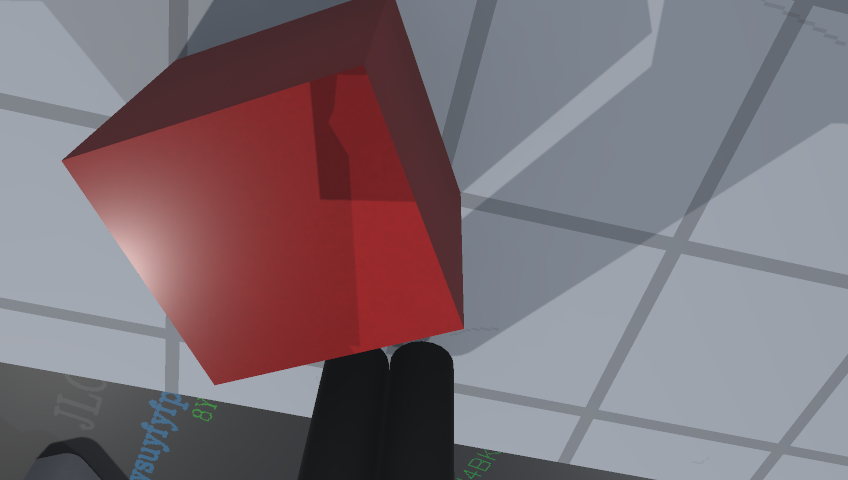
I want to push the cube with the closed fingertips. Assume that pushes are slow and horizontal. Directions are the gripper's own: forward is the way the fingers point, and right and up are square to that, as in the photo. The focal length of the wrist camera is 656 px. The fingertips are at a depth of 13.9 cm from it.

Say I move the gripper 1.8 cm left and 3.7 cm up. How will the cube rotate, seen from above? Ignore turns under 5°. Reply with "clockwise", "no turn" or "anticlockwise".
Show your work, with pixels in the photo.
The push goes from [389, 372] to [284, 219].
In the photo, it goes mostly up.
The center of mass is at [305, 180]. Projected to the push's height, it's at [317, 151].
The push's line passes left of the center of mass.
Pushing up, left of the center of mass, turns it clockwise.
Answer: clockwise
